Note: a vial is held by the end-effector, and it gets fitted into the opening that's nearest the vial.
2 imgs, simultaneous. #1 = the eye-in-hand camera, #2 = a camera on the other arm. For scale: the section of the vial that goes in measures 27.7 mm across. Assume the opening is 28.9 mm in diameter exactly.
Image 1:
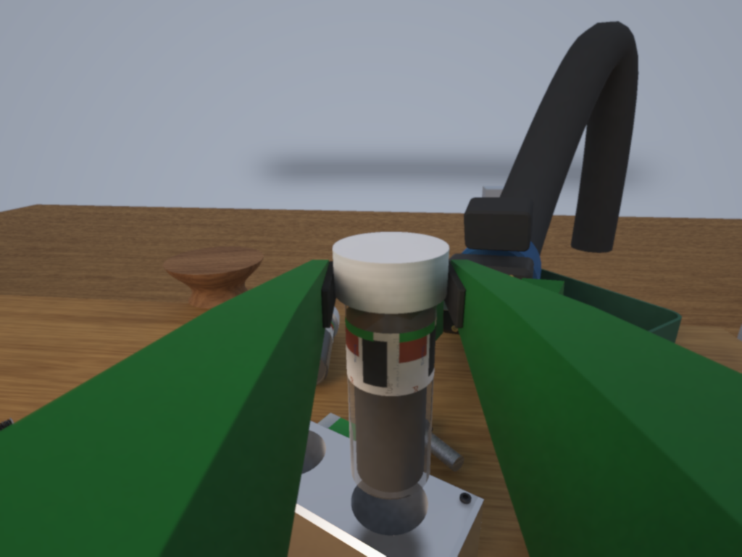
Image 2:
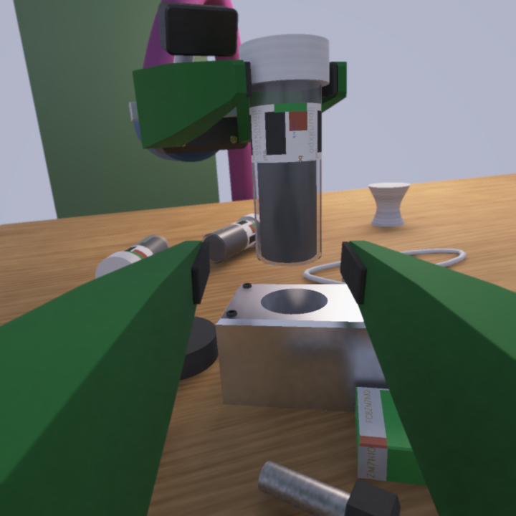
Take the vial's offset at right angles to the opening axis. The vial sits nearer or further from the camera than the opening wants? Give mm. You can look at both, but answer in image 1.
Nearer, 3.6 mm.
